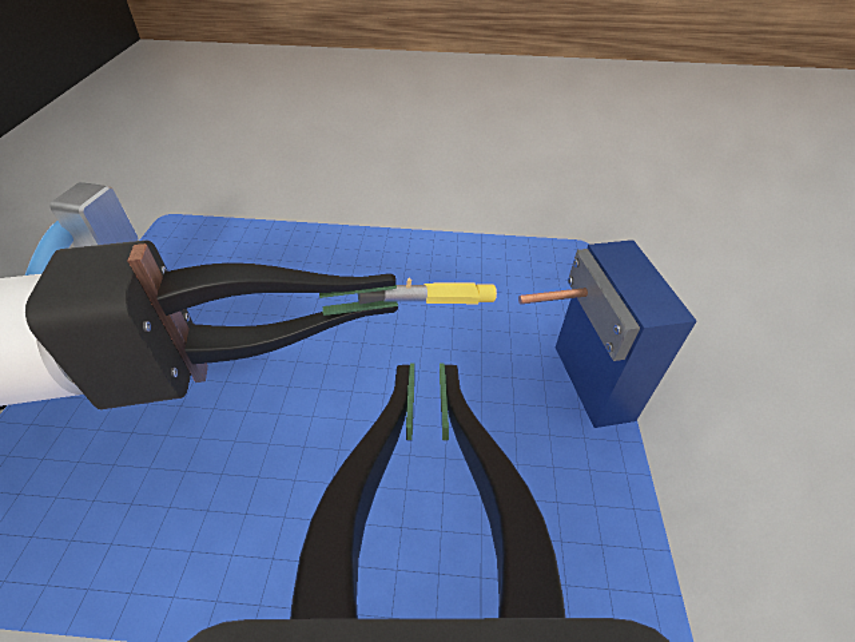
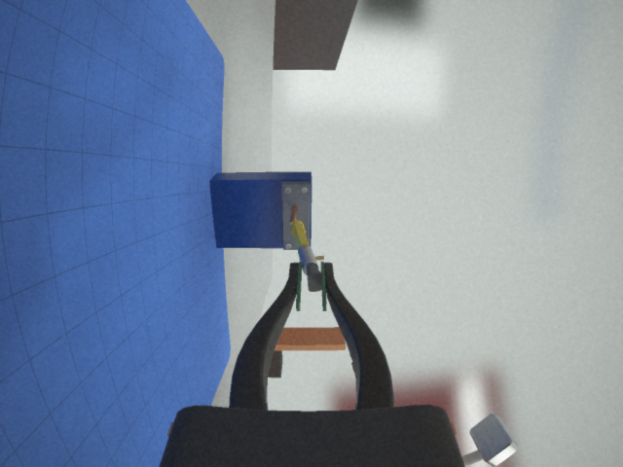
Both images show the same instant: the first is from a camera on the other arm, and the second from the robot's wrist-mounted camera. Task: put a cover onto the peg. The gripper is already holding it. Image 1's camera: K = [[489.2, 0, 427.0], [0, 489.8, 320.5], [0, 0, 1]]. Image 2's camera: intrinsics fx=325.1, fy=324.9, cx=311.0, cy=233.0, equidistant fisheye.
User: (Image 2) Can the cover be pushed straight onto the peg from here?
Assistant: No. Tilt the cover's back end 8.3° to the left, pivoting on its leading end. Shift the cover 3 mm to the left and 5 mm further from the camera. Then guide it straight on.

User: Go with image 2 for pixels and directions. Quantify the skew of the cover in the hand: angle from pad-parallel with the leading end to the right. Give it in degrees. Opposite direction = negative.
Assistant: -9.6

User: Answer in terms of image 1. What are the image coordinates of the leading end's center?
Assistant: (493, 293)

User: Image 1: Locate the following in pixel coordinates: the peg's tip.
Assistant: (519, 299)

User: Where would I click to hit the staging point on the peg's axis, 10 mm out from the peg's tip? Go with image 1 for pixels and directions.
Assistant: (503, 301)

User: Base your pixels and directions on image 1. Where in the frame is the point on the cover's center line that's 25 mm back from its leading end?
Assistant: (452, 293)

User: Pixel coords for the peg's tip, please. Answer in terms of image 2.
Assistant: (293, 224)

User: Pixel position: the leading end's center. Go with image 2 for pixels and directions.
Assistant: (296, 226)

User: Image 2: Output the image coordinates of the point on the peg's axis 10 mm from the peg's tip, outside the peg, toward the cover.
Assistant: (292, 229)

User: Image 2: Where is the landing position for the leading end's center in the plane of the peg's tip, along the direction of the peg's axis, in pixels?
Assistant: (297, 219)

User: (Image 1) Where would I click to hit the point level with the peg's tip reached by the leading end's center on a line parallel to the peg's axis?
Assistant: (518, 290)

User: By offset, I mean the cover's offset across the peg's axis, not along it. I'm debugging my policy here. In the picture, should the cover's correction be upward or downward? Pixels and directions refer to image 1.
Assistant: Downward

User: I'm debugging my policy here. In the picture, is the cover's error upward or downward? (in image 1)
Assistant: Upward

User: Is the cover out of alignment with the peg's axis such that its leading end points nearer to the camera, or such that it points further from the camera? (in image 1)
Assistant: further
